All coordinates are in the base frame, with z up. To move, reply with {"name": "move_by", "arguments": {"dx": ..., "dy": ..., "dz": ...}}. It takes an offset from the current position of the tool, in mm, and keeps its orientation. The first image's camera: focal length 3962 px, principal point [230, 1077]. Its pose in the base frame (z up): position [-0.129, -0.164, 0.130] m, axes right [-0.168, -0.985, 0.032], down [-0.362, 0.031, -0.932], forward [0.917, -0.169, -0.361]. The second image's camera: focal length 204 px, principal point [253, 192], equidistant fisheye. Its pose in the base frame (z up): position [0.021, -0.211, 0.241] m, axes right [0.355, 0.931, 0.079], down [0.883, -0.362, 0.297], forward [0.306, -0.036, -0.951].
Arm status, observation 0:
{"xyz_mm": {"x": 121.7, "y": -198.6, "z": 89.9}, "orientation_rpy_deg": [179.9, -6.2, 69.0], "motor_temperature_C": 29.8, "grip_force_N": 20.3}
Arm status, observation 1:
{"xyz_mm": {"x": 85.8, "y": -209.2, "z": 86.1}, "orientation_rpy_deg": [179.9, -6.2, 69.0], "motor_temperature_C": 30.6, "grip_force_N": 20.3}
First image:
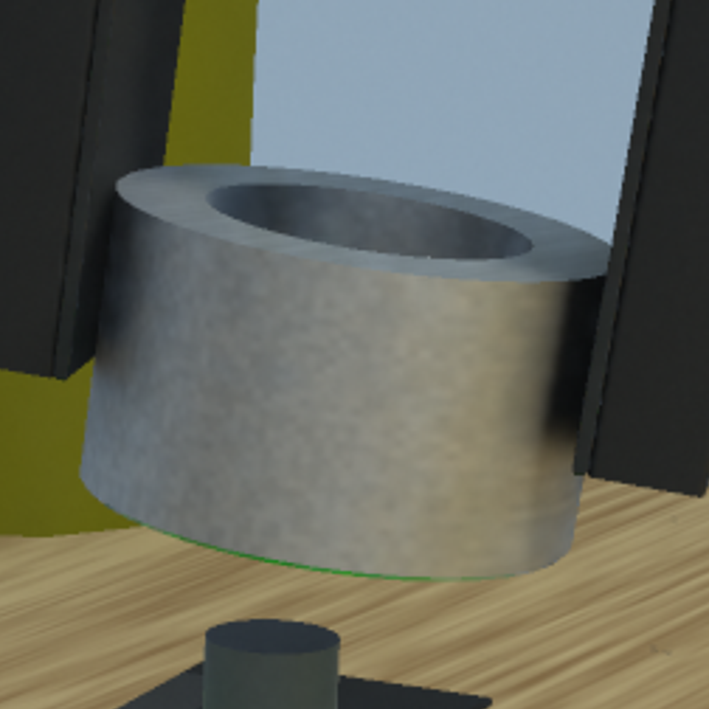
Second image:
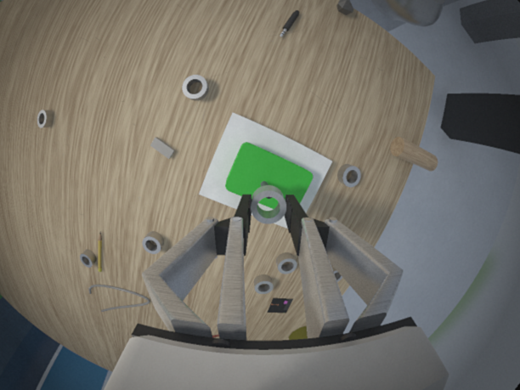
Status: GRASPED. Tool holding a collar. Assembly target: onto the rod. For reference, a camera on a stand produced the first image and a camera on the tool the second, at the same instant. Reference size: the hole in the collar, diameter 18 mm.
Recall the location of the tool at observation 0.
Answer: {"x": 121.7, "y": -198.6, "z": 89.9}
